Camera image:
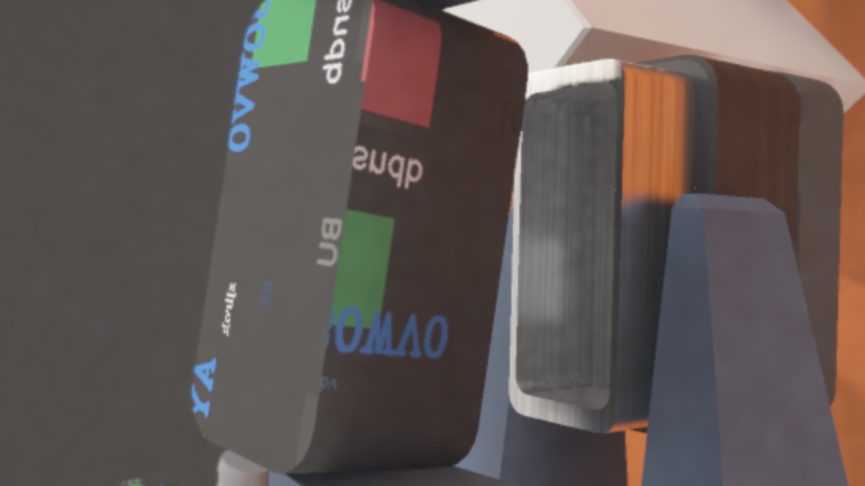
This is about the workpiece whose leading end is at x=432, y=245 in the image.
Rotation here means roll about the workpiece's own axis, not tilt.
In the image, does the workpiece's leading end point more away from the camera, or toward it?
away
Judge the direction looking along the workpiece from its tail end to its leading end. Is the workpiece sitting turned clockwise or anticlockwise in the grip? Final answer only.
clockwise
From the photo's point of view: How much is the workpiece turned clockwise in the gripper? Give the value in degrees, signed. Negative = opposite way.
3
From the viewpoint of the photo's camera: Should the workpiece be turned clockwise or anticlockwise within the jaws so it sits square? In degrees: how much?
anticlockwise, 3 degrees
